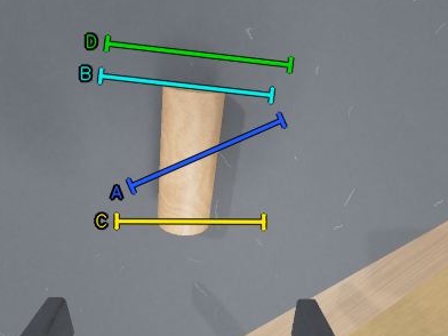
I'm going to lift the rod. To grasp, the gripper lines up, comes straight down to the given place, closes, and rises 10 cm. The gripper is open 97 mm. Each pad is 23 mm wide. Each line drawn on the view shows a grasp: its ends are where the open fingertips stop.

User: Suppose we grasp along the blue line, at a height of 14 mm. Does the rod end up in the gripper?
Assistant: Yes
